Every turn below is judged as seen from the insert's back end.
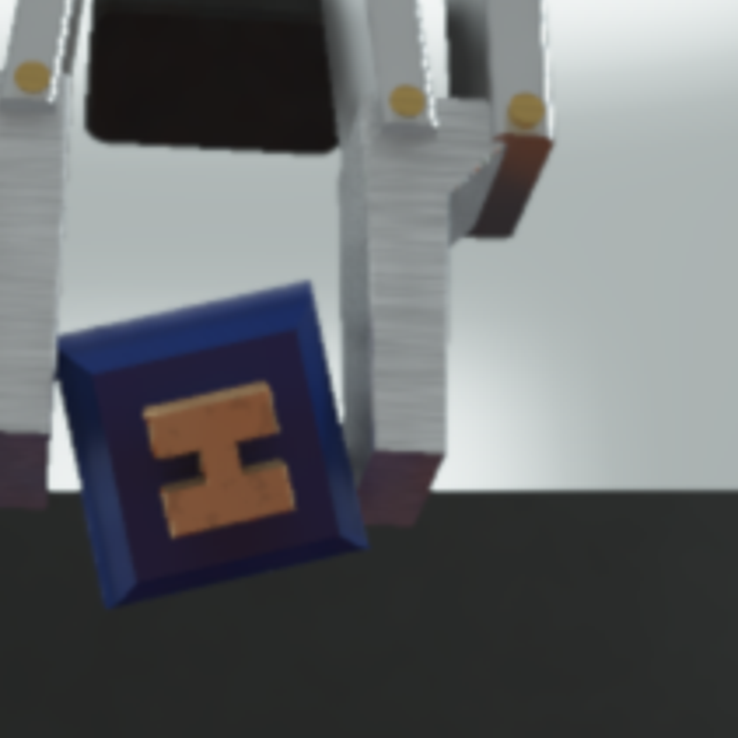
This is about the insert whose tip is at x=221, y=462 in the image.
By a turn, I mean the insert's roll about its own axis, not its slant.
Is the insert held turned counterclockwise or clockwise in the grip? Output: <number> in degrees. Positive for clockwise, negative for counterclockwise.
16
